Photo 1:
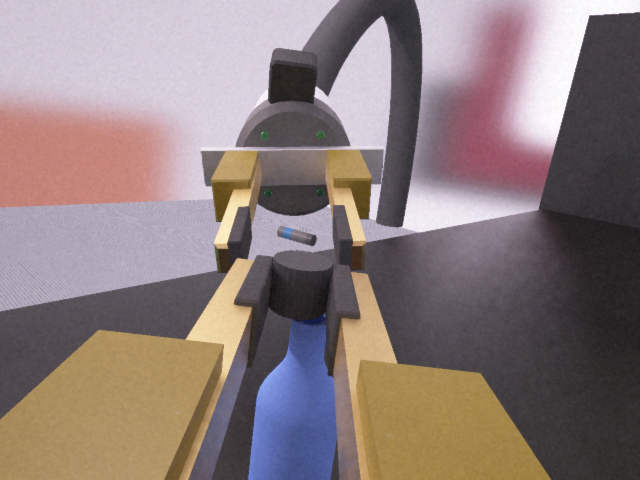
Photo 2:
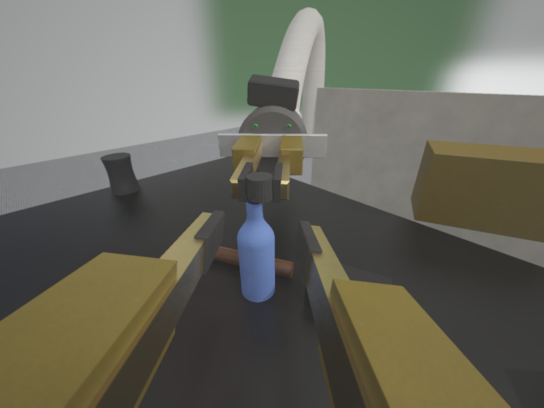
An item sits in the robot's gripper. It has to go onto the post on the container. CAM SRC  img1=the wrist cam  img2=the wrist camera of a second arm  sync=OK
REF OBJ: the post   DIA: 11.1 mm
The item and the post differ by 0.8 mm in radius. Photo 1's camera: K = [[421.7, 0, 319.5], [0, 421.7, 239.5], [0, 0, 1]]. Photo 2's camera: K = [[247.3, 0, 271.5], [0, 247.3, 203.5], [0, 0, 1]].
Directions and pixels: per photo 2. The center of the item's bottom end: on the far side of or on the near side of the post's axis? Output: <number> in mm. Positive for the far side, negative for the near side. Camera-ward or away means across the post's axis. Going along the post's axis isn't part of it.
-0.5

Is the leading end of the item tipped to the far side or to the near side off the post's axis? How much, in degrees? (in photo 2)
near side, 2°

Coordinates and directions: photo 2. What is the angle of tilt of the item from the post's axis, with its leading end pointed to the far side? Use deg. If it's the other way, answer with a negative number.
-2

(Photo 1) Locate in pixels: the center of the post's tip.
(310, 317)

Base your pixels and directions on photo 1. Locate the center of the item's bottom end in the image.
(297, 306)

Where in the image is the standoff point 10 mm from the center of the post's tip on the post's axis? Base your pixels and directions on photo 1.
(314, 286)

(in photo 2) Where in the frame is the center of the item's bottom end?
(260, 197)

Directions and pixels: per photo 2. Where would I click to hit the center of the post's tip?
(254, 201)

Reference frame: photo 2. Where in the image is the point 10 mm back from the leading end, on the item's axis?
(259, 183)

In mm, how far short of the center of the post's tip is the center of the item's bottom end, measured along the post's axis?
3.0 mm

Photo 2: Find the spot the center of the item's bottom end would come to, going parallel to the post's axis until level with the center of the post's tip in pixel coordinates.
(260, 201)

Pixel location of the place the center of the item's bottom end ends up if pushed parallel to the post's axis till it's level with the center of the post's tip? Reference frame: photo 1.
(296, 315)
